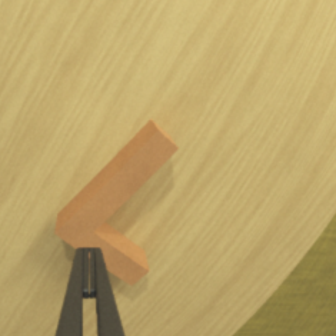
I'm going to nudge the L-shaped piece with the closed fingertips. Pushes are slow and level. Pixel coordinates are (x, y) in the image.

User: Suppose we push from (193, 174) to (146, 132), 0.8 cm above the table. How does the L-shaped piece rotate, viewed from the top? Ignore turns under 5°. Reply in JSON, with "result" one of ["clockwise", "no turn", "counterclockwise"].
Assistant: {"result": "counterclockwise"}
